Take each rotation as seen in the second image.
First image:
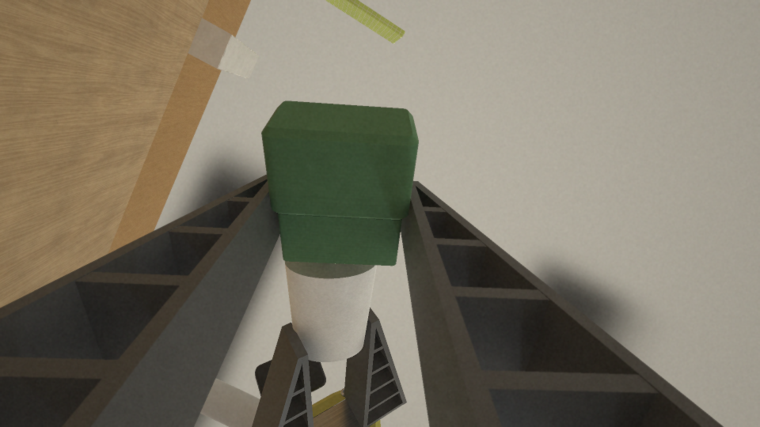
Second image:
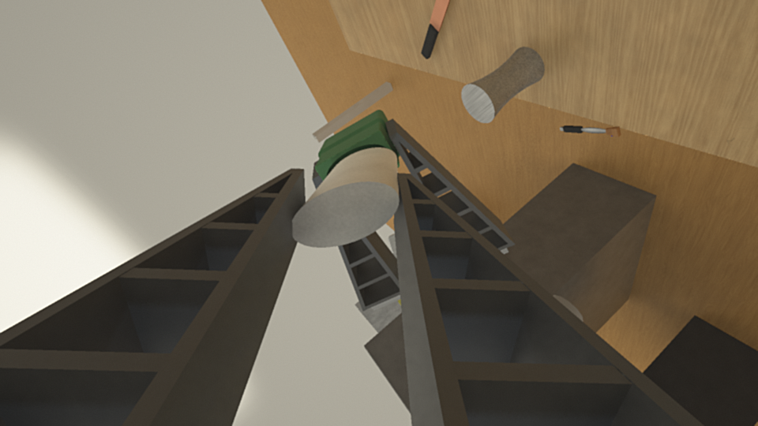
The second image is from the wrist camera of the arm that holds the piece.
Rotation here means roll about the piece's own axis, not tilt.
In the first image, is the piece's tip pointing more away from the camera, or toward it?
toward
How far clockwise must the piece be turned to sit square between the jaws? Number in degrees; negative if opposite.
25
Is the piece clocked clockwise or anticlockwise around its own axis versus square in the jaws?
anticlockwise
